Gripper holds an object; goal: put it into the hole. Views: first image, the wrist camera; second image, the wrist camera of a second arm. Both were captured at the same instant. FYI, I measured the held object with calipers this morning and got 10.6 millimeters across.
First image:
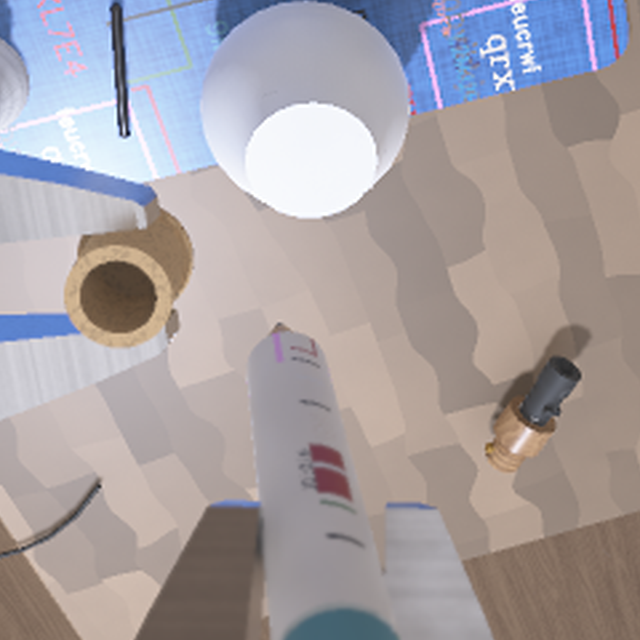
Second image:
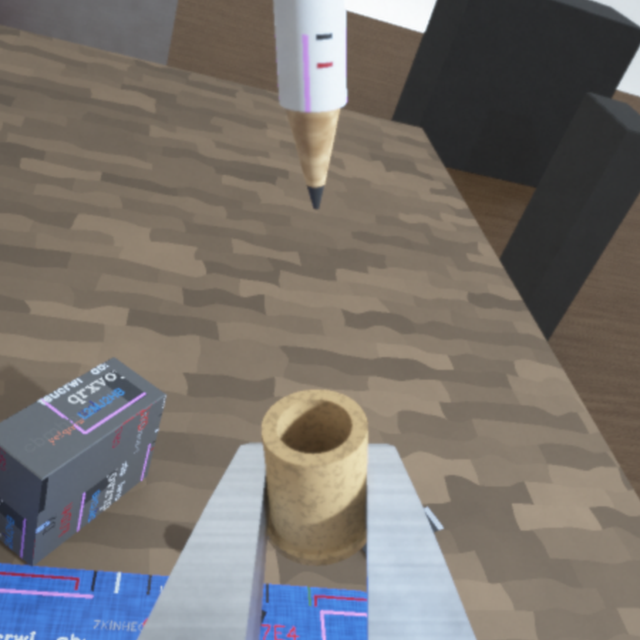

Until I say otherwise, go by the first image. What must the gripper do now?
Tilt the object's rear end 4.1° left, pivoting on its leading end. Shift the object 24.6 mm left and 10.7 mm to the far side. Then slide it straight in.
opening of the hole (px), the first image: (118, 297)
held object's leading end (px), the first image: (279, 326)
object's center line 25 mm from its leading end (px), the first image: (290, 388)
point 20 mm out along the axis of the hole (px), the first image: (99, 338)
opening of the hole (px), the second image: (314, 425)
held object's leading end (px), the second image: (316, 208)
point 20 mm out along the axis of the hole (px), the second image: (309, 328)
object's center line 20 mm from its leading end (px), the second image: (312, 90)
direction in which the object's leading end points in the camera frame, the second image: [0.00, 0.85, 0.53]
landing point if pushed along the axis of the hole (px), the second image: (320, 325)
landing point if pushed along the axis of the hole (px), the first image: (283, 275)
